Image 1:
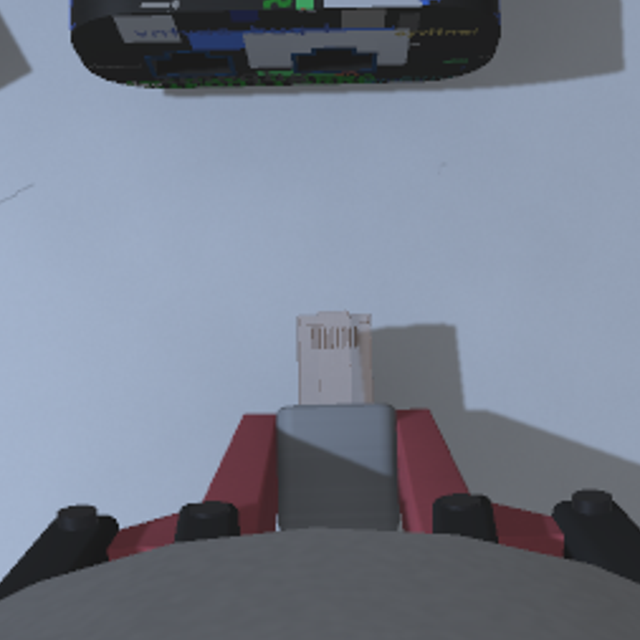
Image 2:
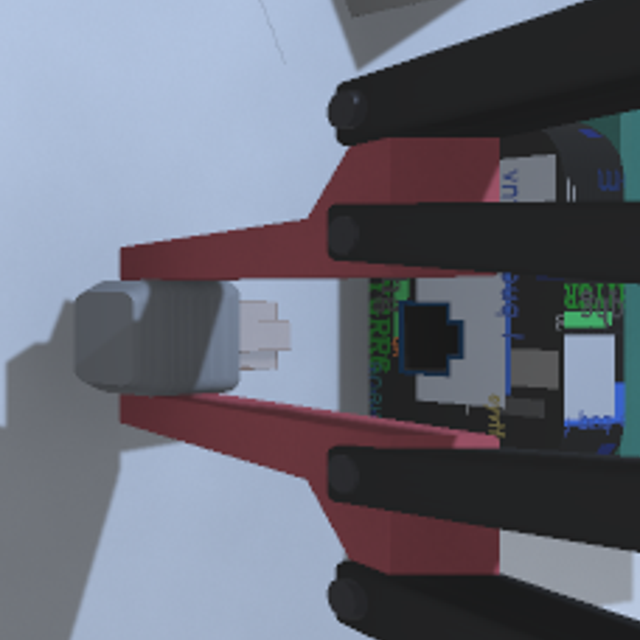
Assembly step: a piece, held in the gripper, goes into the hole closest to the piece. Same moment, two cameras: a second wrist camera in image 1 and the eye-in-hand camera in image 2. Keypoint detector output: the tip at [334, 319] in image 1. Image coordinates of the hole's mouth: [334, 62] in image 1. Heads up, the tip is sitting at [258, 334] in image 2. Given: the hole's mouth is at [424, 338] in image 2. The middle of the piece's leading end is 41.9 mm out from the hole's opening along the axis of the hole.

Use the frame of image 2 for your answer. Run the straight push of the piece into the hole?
No. Swing the piece's rear end 6 degrees to the far side, pivoting on its tip. Shift the piece 1 mm toward the bottom of the picture. Then slide it straight in.
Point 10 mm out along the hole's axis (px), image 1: [336, 123]
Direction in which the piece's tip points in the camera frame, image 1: [-0.03, -0.99, 0.16]
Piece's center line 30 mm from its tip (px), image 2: [142, 336]
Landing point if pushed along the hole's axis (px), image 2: [423, 331]
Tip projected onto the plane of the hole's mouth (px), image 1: [326, 63]
